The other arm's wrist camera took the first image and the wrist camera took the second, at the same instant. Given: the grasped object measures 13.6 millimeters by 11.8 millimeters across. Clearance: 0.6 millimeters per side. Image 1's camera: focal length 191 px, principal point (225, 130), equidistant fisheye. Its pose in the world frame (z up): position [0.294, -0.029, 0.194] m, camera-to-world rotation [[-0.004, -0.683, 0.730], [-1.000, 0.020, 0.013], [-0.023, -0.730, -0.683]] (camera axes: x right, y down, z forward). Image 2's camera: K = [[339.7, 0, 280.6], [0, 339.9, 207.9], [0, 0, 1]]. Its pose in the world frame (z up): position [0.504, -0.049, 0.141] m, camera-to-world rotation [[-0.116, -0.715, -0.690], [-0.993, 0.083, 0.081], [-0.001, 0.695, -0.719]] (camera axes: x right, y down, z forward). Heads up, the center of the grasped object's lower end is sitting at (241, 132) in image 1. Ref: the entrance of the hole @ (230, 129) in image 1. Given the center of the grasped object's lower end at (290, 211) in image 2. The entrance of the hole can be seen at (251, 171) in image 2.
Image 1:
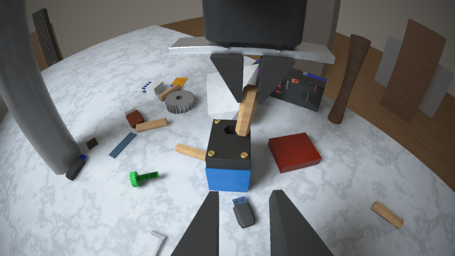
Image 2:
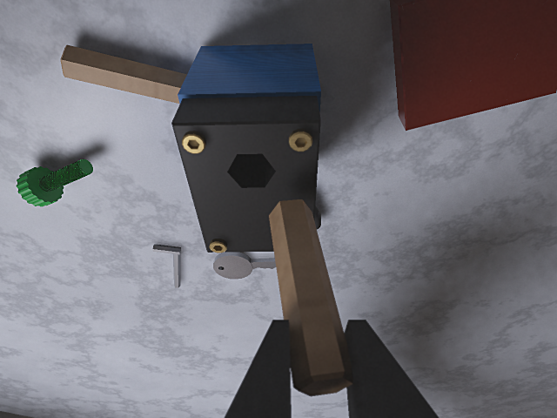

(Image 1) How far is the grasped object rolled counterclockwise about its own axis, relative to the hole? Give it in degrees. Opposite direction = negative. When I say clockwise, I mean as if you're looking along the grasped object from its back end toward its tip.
-1
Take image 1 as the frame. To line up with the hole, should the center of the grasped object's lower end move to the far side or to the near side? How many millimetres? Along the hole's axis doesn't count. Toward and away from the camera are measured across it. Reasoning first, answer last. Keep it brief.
Image 1: tip at (241, 132), hole at (230, 129)
Image 2: tip at (290, 211), hole at (251, 171)
Let g be the gap along the axis, d the offset away from image 1's camera, and s the offset to the right in image 1
s ≈ 11.4 mm
In image 1 it looks -2.4 mm out along the axis: 0.73 g + 0.68 d - 0.03 s = -2.4
In image 2 it looks 11.1 mm out along the axis: 0.62 g - 0.77 d - 0.16 s = 11.1
Solving: g = 7.3 mm, d = -10.9 mm
Final answer: 10.9 mm to the far side
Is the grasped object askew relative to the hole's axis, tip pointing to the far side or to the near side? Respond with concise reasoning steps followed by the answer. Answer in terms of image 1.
If it were straight, the grasped object would be seen about 47° from end-on
It's seen about 45° from end-on
Its back end leans 47 - 45 = 2° to the near side, so its tip points to the far side
Final answer: Far side
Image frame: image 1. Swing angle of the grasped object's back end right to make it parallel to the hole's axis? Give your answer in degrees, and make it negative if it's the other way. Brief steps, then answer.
Tip at (241, 132)
50 mm back along its center line: (251, 89)
If it were straight, that would be at (243, 87)
The difference has a component of 7.8 px right
At about 1.23 px/mm, that's 7.8 / 1.23 = 6.3 mm
Its back end leans asin(6.3 / 50) = 7° that way, so its tip points left
Final answer: -7
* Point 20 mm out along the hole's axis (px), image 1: (230, 114)
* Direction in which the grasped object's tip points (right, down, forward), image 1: [-0.10, 0.69, 0.71]
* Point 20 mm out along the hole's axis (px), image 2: (246, 217)
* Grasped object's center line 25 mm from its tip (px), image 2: (303, 279)
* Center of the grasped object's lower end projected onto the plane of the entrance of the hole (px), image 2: (289, 196)
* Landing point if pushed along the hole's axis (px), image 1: (241, 137)
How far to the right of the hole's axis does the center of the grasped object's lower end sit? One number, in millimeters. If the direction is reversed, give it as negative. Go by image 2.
12.4
